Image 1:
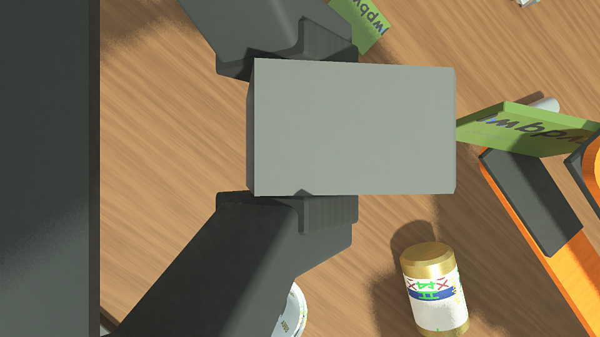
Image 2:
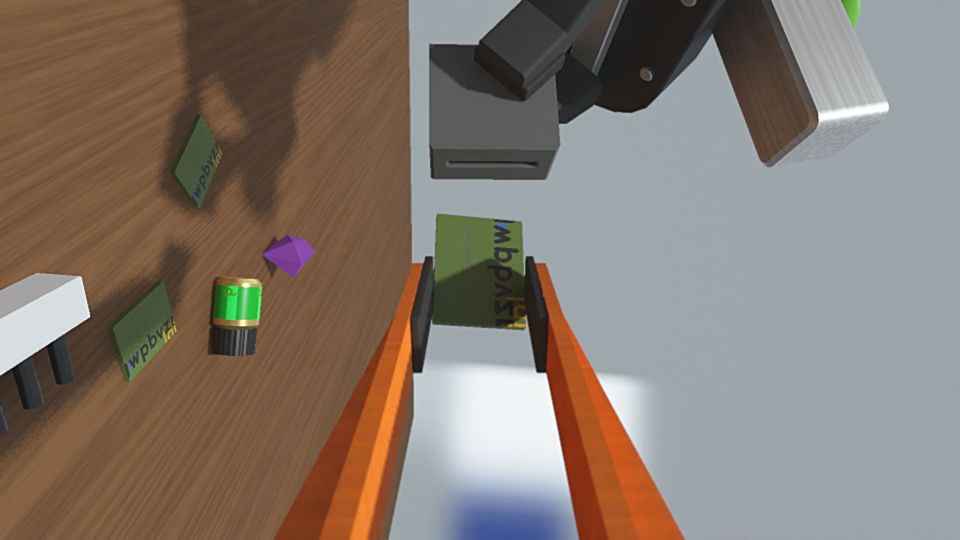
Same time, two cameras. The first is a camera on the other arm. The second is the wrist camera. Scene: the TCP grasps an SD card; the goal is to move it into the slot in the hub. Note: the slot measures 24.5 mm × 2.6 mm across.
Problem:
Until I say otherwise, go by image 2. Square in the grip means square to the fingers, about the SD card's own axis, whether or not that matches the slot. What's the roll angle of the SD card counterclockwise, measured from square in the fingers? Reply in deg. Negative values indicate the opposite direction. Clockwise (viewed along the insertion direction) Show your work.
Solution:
Across its leading end, its midline runs from x=436, y=214 to x=521, y=222
Square in the fingers, that would run from x=436, y=218 to x=522, y=218
So it's rolled about 10° clockwise
Final answer: -10
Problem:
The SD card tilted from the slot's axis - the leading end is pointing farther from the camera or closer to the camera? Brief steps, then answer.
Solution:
If it were straight, the SD card would be seen about 68° from end-on
It's seen about 58° from end-on
Its back end leans 68 - 58 = 10° closer to the camera, so its leading end points farther from the camera
Final answer: Farther
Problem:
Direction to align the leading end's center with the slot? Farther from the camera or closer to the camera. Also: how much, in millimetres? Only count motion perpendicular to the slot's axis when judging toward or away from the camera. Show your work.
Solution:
Image 2: leading end at x=479, y=218, slot at x=492, y=164
Image 1: leading end at x=463, y=120, slot at x=410, y=142
Let g be the gap along the axis, d the offset away from image 2's camera, and s the offset to the right in image 2
s ≈ -4.2 mm
In image 2 it looks 14.8 mm out along the axis: 0.89 g + 0.46 d + 0.01 s = 14.8
In image 1 it looks -4.8 mm across the axis (down is positive): -1.0 d + 0.01 s = -4.8
Solving: g = 14.2 mm, d = 4.8 mm
Final answer: Closer, 4.8 mm
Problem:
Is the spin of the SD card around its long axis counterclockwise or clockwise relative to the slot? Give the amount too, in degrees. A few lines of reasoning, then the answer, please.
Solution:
Across its leading end, its midline runs from x=436, y=214 to x=521, y=222
Matched to the slot, that would run from x=436, y=217 to x=522, y=220
So it's rolled about 7° clockwise
Final answer: Clockwise, 7 deg
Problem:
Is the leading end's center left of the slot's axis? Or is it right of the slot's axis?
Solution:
Left
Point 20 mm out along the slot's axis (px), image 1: x=499, y=143
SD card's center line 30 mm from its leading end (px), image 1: x=577, y=145
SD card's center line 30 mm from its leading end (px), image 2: x=479, y=319
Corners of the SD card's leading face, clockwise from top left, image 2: x=437, y=212, x=522, y=220, x=520, y=224, x=436, y=216
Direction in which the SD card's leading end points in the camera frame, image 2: [0.00, -0.90, 0.45]
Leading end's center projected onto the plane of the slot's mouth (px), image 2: x=478, y=172
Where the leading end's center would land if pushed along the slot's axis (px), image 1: x=402, y=119
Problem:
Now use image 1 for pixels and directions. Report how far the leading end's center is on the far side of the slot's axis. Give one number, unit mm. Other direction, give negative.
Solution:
+4.3
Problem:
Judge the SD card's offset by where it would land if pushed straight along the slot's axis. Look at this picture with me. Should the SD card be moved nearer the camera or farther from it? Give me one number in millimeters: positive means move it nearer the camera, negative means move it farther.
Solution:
+4.3 mm
